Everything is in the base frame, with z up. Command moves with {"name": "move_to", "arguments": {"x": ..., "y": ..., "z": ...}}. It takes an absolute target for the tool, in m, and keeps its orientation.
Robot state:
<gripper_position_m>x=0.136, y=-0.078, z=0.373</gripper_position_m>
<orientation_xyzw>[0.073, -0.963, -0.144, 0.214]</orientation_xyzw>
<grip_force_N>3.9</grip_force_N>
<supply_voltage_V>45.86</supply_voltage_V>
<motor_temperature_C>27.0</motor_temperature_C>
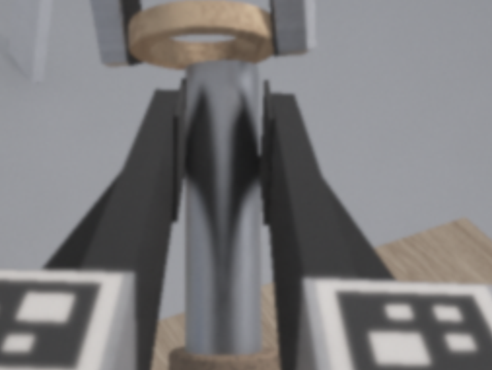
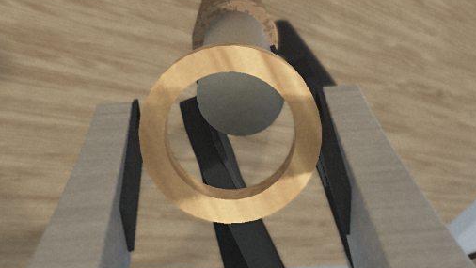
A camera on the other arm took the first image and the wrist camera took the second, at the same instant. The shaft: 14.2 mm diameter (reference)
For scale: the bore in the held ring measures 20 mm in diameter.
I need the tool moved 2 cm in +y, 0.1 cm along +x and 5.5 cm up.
{"name": "move_to", "arguments": {"x": 0.137, "y": -0.058, "z": 0.428}}
